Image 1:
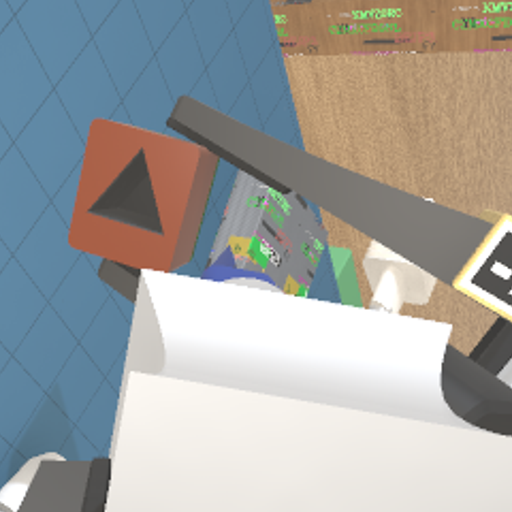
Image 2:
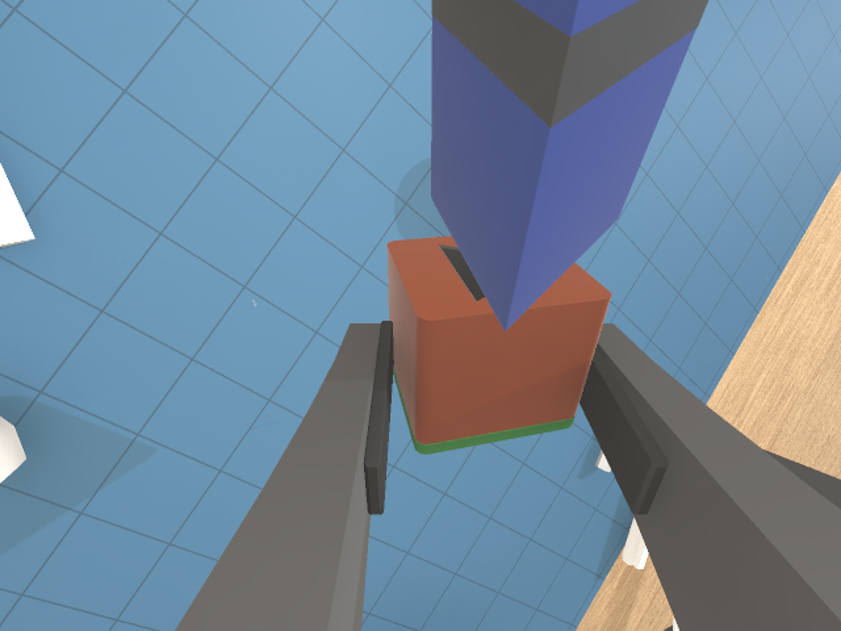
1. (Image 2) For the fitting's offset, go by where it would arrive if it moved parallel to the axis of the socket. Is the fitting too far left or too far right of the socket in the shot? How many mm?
Right, 3 mm

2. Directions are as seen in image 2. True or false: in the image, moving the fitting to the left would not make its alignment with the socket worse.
True

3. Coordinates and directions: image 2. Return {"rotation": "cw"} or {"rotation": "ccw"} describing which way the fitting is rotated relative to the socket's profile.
{"rotation": "ccw"}

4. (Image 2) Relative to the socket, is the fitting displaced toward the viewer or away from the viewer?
Toward the viewer

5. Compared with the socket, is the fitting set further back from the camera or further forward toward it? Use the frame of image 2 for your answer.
Further forward

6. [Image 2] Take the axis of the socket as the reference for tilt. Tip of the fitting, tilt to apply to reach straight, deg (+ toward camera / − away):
16.6°

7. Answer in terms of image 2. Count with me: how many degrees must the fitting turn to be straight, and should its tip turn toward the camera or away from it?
16.6 degrees, toward the camera.
